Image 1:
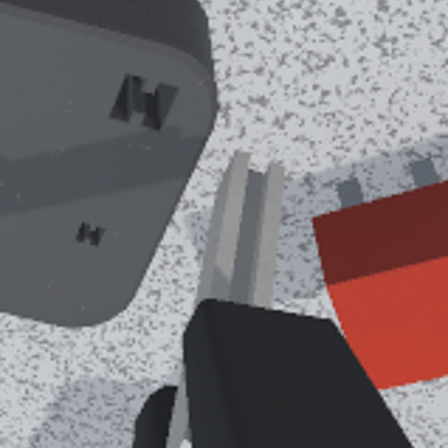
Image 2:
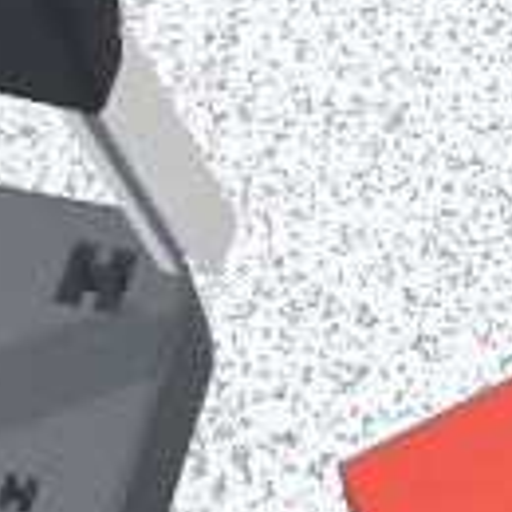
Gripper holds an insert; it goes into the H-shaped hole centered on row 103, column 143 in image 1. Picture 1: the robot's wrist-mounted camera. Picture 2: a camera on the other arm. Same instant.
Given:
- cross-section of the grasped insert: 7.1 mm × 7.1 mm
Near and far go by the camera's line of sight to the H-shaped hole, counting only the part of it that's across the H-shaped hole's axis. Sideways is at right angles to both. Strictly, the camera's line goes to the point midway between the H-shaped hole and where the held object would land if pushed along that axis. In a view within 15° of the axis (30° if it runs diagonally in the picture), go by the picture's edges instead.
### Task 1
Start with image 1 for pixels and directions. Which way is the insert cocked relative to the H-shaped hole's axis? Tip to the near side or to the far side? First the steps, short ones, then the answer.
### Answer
Tip at (250, 178)
20 mm back along its center line: (238, 256)
If it were straight, that would be at (265, 273)
The difference has a component of 16.3 px to the near side
At about 6.06 px/mm, that's 16.3 / 6.06 = 2.7 mm
Its rear end leans asin(2.7 / 20) = 8° that way, so its tip points to the far side
So: far side
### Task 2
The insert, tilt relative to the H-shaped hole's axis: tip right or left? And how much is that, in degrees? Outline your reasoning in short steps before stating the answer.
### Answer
Tip at (250, 178)
20 mm back along its center line: (238, 256)
If it were straight, that would be at (265, 273)
The difference has a component of 25.0 px left
At about 8.36 px/mm, that's 25.0 / 8.36 = 3.0 mm
Its rear end leans asin(3.0 / 20) = 9° that way, so its tip points right
So: right, 9°
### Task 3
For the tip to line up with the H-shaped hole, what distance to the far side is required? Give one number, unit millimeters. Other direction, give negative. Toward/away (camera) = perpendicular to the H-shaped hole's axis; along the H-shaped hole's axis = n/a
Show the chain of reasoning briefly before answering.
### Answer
Image 1: tip at (250, 178), H-shaped hole at (143, 103)
Image 2: tip at (200, 246), H-shaped hole at (96, 276)
Let g be the gap along the axis, d the offset away from image 1's camera, and s the offset to the right in image 1
s ≈ 13.8 mm
In image 1 it looks 11.0 mm out along the axis: 0.54 g + 0.84 d - 0.06 s = 11.0
In image 2 it looks -2.3 mm out along the axis: 0.47 g - 0.85 d - 0.25 s = -2.3
Solving: g = 12.9 mm, d = 5.8 mm
So: -5.8
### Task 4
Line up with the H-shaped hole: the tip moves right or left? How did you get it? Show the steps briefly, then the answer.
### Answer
Tip at (250, 178), H-shaped hole at (143, 103)
Gap along the axis ≈ 13.0 mm
Pushed straight in, it lands at (242, 125)
Its miss has a component of 96.4 px right
Scale that way ≈ 7.0 px/mm
Offset = 96.4 / 7.0 = 13.8 mm
So: left
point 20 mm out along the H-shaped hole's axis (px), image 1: (146, 184)
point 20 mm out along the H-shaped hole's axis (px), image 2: (60, 198)
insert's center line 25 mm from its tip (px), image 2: (124, 119)
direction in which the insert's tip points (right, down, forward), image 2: [0.21, 0.66, 0.72]
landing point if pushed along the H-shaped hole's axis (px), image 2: (217, 295)
